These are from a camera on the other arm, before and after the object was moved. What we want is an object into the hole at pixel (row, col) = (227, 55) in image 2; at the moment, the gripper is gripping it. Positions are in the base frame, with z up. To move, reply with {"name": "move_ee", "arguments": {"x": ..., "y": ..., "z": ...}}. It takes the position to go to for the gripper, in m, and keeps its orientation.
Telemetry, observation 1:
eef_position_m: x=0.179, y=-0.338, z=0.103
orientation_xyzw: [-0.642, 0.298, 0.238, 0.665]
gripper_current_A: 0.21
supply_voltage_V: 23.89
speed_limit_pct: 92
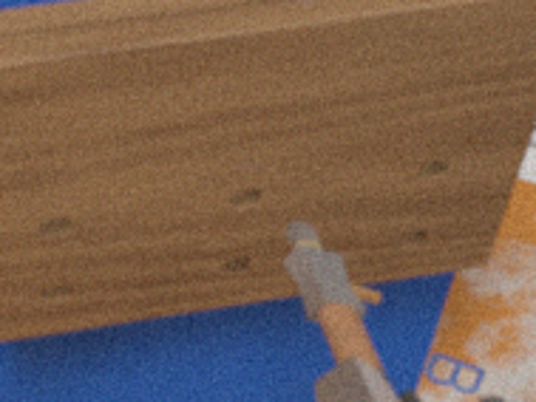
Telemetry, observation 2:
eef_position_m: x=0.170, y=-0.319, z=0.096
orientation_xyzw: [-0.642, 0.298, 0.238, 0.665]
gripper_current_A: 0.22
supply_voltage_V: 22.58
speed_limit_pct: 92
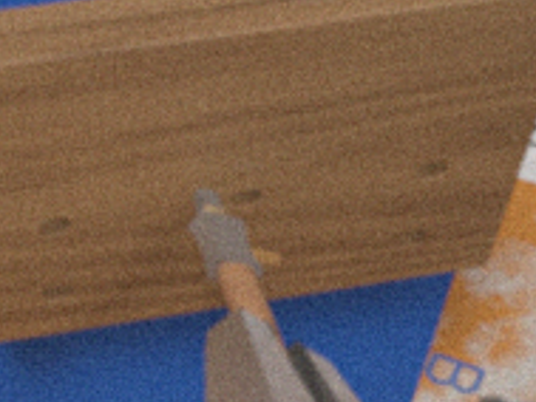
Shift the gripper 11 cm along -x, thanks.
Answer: {"name": "move_ee", "arguments": {"x": 0.060, "y": -0.319, "z": 0.096}}
